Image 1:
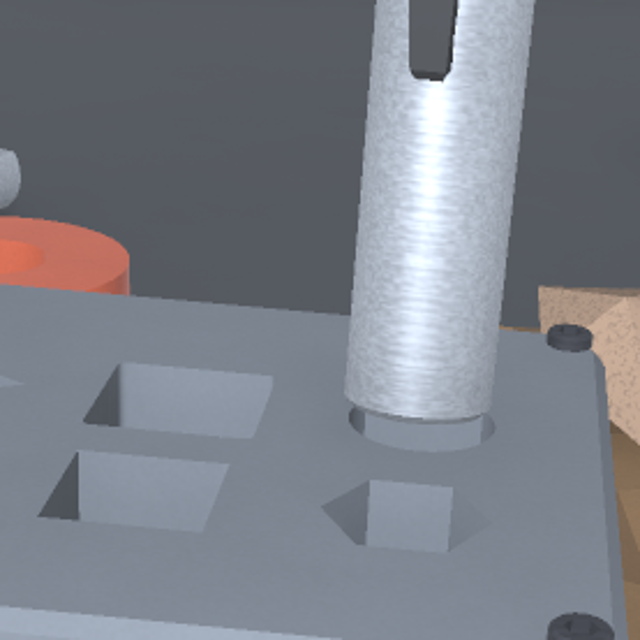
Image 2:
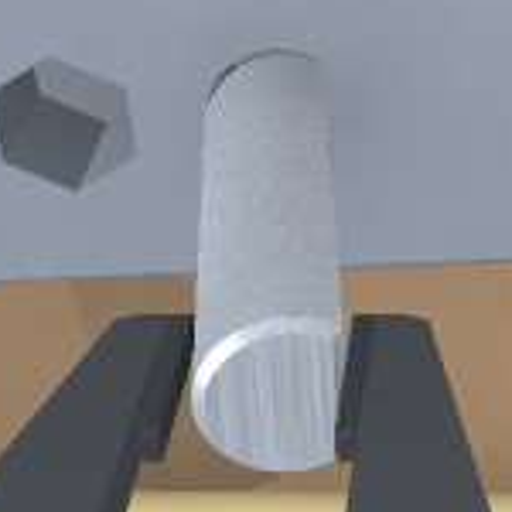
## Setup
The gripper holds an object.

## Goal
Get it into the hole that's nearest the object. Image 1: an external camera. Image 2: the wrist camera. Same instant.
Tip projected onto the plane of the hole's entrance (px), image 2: x=284, y=110
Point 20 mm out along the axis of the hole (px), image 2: x=260, y=202

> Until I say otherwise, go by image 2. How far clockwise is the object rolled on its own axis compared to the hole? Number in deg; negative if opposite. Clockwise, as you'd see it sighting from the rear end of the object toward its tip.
3

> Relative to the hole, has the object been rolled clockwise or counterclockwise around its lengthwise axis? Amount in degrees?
Clockwise, 3°
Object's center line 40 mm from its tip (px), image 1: x=446, y=94
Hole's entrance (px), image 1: x=422, y=421
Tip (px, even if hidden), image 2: x=282, y=117

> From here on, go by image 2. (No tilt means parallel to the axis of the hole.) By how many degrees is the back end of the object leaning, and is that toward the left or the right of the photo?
8°, toward the right.

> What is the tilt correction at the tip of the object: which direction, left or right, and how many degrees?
Right, 8°
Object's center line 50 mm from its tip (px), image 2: x=290, y=367
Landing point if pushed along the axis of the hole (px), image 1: x=415, y=420
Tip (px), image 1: x=416, y=407
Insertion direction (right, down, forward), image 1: [-0.07, 0.89, 0.45]
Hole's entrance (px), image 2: x=283, y=116
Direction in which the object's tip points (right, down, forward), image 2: [-0.16, -0.43, 0.89]
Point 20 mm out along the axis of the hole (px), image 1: x=433, y=275

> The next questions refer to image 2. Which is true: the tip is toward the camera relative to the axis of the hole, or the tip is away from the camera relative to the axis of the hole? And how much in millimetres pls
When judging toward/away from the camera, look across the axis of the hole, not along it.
Toward, 0.9 mm
